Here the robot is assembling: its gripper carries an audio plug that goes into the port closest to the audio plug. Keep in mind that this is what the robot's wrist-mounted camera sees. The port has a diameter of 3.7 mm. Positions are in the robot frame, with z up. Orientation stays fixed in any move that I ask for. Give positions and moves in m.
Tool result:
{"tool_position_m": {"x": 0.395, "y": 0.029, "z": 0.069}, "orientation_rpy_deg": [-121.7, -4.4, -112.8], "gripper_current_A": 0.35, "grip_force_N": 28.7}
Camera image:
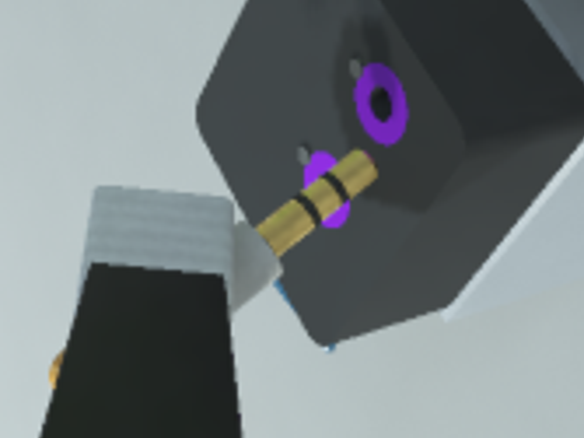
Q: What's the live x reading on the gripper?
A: 0.395
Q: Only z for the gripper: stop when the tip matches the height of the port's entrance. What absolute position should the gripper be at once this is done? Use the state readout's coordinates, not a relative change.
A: {"x": 0.395, "y": 0.029, "z": 0.066}
